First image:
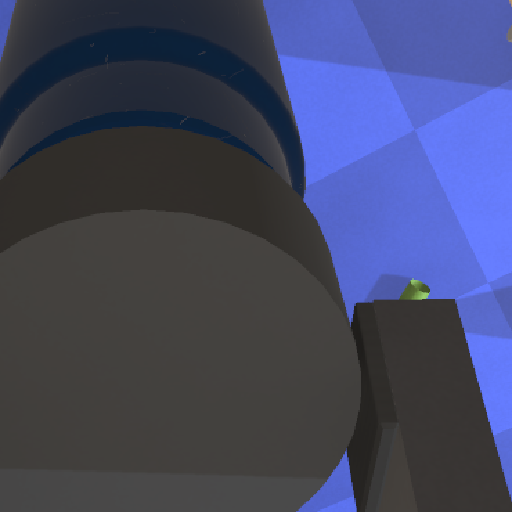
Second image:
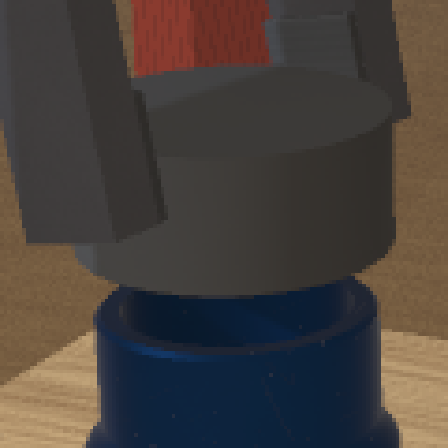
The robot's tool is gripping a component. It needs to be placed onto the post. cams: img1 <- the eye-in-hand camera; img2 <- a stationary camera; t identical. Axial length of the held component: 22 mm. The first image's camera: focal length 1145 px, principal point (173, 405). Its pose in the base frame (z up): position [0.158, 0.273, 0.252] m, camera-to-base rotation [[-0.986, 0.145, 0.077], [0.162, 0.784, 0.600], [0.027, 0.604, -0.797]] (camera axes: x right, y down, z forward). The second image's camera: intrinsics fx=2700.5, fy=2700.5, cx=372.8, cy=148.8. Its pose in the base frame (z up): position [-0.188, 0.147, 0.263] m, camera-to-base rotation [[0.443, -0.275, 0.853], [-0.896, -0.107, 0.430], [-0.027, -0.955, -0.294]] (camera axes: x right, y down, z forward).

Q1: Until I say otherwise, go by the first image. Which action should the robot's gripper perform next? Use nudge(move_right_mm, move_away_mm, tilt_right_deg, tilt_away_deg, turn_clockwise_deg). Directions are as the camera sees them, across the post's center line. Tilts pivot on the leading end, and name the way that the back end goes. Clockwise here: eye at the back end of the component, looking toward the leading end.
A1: nudge(-0.1, 0.2, 0, 0, 0)
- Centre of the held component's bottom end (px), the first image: (143, 307)
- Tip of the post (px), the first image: (142, 267)
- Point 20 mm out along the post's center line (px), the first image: (143, 346)
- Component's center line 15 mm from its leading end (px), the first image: (143, 370)
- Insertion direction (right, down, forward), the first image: [-0.03, -0.60, 0.80]
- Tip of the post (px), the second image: (236, 304)
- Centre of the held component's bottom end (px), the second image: (234, 241)
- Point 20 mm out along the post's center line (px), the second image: (231, 188)
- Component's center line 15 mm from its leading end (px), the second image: (231, 153)
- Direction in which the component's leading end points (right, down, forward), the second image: [0.02, 0.95, 0.30]
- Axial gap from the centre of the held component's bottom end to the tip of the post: 11 mm
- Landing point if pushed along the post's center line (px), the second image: (237, 304)
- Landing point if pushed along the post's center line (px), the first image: (142, 266)
